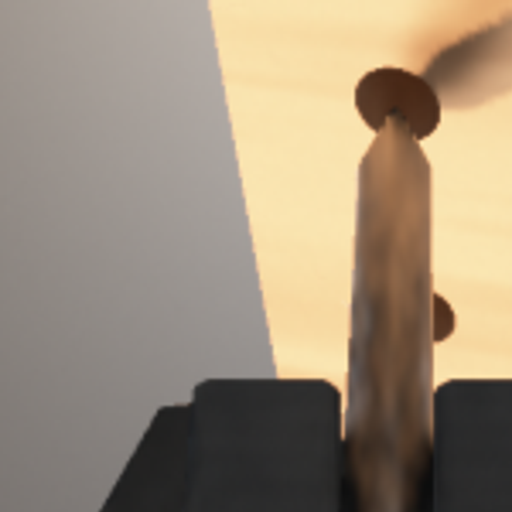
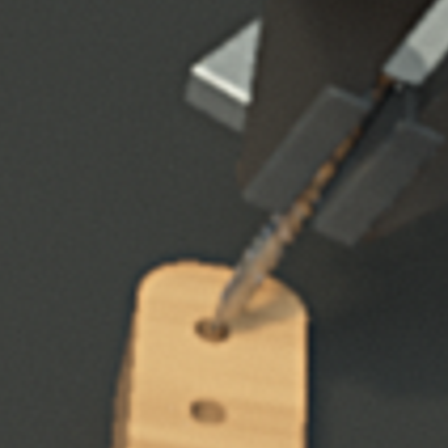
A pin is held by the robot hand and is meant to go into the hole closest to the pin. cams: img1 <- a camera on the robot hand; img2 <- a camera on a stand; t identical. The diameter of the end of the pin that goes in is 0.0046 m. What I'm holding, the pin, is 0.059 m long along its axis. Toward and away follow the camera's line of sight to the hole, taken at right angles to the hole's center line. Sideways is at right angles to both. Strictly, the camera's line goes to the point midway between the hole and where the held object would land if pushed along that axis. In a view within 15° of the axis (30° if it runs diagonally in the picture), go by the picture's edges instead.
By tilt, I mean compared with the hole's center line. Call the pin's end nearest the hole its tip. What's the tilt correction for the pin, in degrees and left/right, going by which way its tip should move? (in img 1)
13.2° right
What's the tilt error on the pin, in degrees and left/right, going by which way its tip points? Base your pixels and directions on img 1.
13.2° left
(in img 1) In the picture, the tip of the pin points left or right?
left
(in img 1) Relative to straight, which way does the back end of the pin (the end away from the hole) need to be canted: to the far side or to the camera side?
Far side
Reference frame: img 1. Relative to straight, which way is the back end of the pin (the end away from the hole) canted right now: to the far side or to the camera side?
Camera side
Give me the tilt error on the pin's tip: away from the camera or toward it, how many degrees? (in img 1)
Away from the camera, 10.5°
